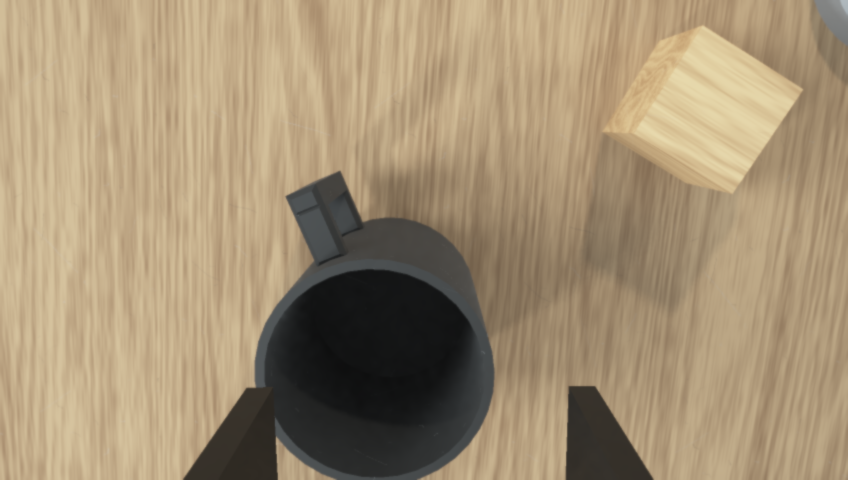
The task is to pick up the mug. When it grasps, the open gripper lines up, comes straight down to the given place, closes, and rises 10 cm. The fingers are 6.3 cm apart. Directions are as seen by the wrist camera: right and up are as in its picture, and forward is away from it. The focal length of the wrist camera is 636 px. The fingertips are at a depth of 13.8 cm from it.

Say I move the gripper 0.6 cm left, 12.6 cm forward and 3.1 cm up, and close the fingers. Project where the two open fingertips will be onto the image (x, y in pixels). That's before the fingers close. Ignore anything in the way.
[333, 266] and [484, 265]

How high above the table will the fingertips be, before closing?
5.2 cm

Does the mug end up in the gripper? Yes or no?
No

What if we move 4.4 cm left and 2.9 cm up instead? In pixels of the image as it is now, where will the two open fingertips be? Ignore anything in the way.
[74, 304] and [363, 302]

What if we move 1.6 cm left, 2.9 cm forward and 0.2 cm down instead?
[241, 409] and [480, 408]

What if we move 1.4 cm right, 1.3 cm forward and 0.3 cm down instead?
[348, 431] and [614, 430]
